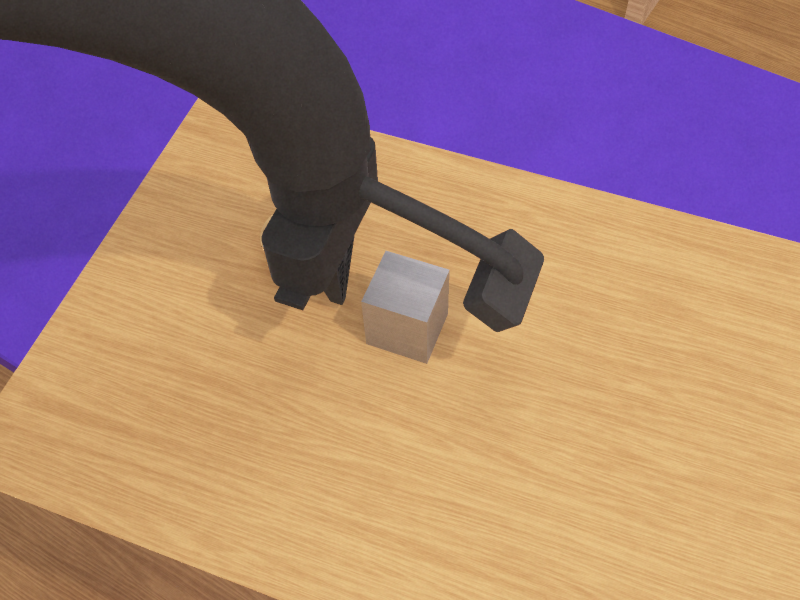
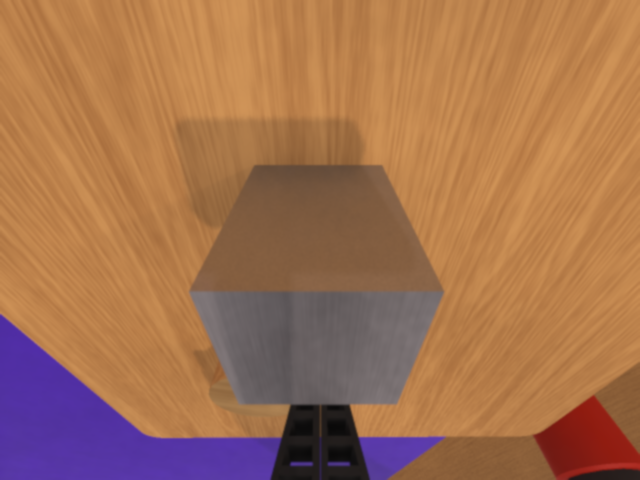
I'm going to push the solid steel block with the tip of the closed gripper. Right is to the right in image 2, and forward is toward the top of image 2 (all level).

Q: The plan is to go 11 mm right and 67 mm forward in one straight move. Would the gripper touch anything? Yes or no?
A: Yes
